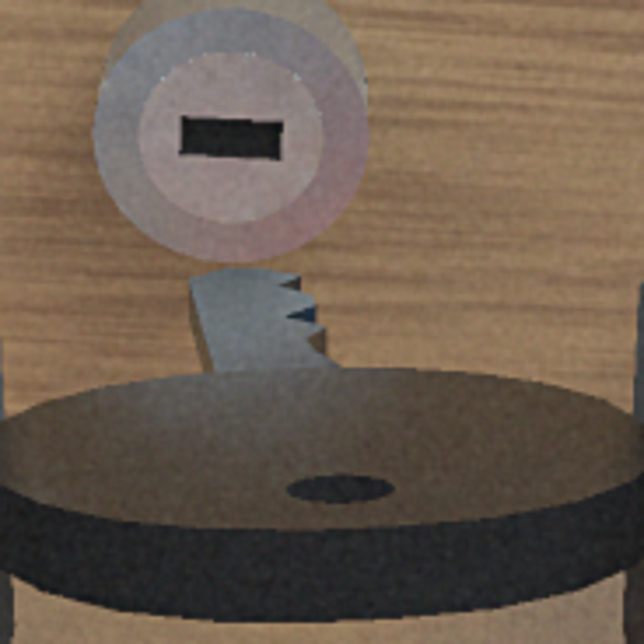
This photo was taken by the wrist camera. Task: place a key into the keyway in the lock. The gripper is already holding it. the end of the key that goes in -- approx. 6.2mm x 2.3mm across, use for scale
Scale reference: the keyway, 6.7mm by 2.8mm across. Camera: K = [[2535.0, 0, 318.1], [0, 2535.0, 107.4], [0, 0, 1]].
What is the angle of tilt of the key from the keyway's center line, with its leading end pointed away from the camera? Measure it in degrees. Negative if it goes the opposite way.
16.3

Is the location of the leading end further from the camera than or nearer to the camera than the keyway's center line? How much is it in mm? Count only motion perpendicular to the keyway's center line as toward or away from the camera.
nearer, 2.4 mm

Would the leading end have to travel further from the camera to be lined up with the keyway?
yes

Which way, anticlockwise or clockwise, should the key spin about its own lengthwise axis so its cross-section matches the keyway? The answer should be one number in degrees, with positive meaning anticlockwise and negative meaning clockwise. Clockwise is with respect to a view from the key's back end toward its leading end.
-3.3

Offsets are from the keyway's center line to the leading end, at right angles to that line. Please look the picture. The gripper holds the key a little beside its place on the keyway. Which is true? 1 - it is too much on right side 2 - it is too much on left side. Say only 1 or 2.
1

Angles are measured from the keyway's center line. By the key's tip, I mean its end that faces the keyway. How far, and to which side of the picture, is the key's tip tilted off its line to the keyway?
4.6° to the left

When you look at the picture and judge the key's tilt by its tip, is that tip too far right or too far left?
The tip is too far left.

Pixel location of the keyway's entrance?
(231, 138)

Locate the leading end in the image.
(241, 288)

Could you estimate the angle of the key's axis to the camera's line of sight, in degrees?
11.1°

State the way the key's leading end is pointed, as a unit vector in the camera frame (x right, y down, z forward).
[-0.10, -0.11, 0.99]

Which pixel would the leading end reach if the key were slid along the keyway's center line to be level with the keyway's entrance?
(253, 106)

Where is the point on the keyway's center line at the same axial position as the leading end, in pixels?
(215, 324)
